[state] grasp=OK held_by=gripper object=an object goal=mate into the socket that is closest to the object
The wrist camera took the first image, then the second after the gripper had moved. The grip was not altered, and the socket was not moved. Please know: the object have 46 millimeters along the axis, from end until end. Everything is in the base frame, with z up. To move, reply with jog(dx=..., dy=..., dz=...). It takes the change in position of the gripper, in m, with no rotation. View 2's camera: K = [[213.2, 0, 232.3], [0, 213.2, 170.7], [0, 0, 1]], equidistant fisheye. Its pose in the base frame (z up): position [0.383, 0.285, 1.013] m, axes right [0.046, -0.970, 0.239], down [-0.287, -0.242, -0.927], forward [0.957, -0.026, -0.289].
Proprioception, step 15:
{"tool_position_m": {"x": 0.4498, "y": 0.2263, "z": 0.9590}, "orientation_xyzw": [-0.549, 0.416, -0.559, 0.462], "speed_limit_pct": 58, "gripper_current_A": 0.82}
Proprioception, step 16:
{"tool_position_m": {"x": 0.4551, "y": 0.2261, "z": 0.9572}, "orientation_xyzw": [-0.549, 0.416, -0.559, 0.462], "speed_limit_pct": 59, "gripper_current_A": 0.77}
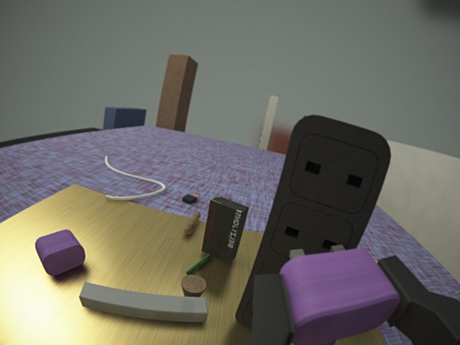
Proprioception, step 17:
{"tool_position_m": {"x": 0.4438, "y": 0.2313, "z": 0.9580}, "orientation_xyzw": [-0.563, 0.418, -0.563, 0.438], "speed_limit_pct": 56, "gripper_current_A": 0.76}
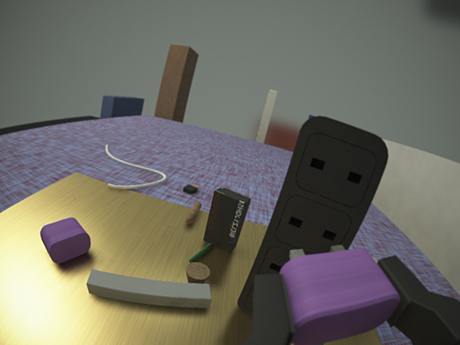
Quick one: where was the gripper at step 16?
{"x": 0.4551, "y": 0.2261, "z": 0.9572}
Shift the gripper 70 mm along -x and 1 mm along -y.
jog(dx=-0.0700, dy=-0.0010, dz=0.0000)
